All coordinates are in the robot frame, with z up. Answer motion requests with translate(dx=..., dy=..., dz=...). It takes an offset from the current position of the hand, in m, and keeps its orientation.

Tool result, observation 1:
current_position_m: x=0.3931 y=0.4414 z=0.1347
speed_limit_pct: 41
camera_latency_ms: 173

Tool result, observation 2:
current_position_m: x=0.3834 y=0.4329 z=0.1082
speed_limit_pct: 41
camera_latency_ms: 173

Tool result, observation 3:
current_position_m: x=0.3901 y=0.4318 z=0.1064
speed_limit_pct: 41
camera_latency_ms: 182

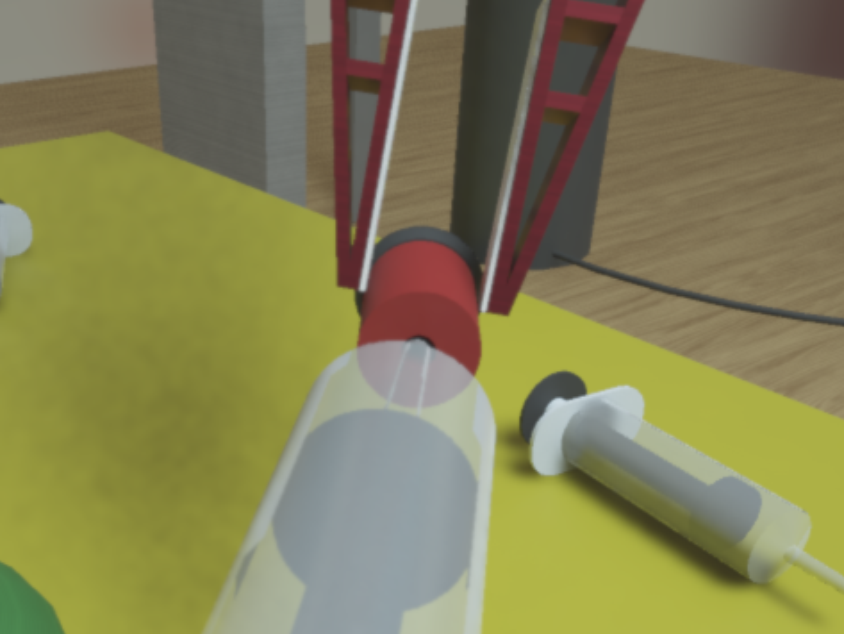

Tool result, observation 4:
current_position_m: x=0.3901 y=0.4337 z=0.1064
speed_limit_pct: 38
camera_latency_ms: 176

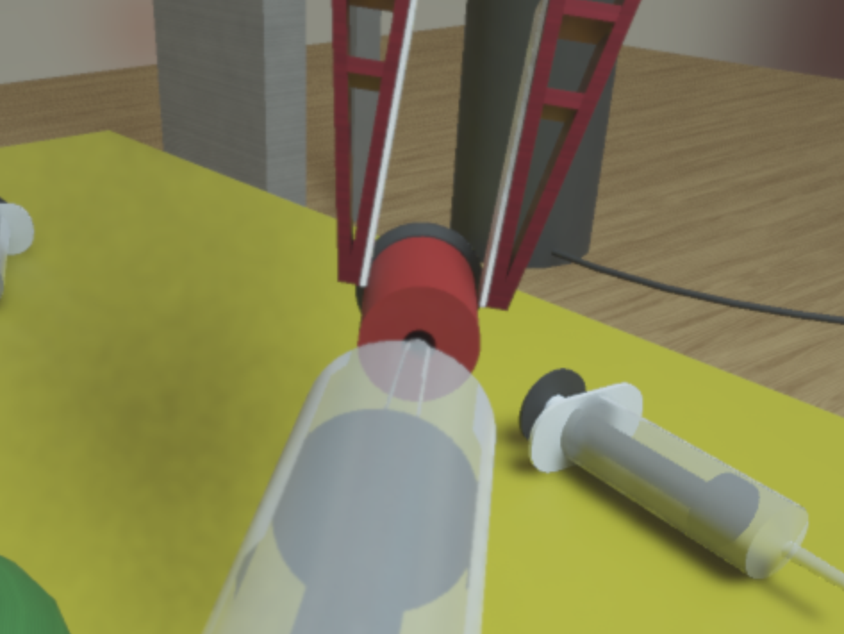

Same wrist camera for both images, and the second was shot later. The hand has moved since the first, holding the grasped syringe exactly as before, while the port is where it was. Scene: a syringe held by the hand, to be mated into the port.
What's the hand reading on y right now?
0.4337 m

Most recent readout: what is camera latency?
176 ms
